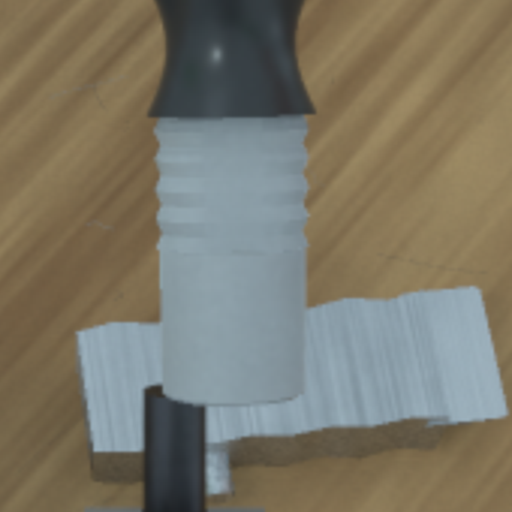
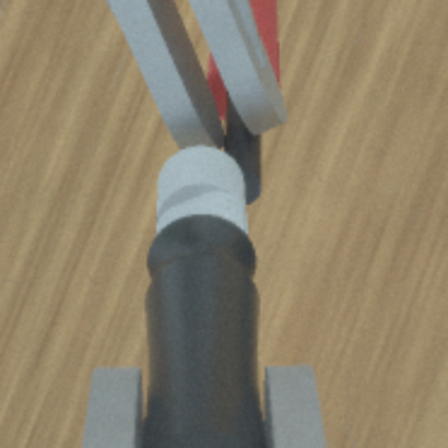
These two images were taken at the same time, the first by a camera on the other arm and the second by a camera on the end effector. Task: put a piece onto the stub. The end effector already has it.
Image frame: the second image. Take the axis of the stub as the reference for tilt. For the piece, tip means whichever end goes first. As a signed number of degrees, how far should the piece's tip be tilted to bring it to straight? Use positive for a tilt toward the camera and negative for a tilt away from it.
-2°

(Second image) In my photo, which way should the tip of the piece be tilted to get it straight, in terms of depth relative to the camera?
Away from the camera

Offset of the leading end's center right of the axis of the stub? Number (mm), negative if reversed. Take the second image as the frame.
-5.4

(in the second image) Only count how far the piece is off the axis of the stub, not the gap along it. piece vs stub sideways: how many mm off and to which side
5.4 mm, left

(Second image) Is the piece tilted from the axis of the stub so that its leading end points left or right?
left

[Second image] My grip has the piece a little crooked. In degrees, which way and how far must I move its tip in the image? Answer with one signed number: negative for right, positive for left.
-2°
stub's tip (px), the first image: [174, 390]
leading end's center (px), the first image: [234, 393]
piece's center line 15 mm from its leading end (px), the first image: [232, 199]
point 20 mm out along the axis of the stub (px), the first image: [174, 135]
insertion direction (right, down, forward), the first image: [0.00, 0.95, 0.31]
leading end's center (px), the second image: [200, 184]
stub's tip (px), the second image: [242, 187]
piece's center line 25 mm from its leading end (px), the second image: [202, 278]
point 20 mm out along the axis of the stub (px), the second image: [240, 255]
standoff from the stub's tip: 0.4 mm
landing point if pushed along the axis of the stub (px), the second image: [201, 183]
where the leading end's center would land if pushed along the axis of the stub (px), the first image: [233, 398]
